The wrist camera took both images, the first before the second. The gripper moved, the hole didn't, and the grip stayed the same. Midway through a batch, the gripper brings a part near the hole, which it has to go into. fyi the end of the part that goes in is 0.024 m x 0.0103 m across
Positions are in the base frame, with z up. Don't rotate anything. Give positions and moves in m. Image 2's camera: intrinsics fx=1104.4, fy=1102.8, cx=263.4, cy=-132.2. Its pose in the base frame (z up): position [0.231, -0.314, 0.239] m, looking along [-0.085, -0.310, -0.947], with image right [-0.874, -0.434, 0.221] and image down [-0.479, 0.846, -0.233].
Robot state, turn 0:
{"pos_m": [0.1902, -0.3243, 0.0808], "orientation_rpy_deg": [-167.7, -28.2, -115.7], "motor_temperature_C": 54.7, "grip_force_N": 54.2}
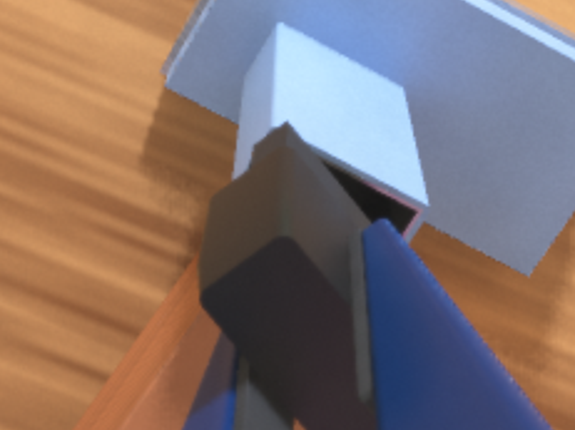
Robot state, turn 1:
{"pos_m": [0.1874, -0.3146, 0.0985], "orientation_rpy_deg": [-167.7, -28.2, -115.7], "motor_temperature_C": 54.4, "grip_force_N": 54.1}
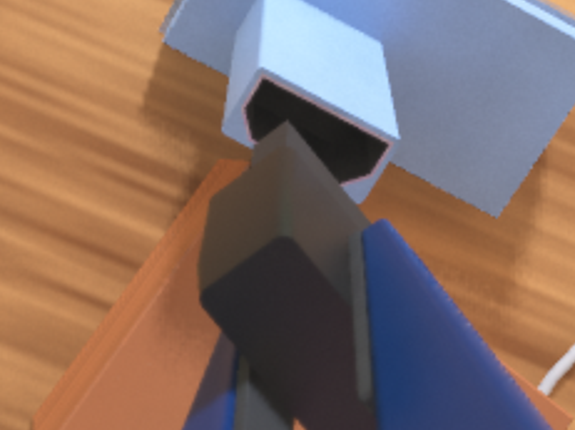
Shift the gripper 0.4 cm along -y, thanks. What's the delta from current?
[0.0000, -0.0040, 0.0000]
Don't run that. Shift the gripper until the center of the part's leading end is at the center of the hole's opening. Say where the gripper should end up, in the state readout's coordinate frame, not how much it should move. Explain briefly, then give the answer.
Now at [0.1874, -0.3146, 0.0985]
Move by [-0.0023, -0.0117, -0.0263]
x: 0.1874 - 0.0023 = 0.1851
y: -0.3146 - 0.0117 = -0.3263
z: 0.0985 - 0.0263 = 0.0722
So: [0.1851, -0.3263, 0.0722]
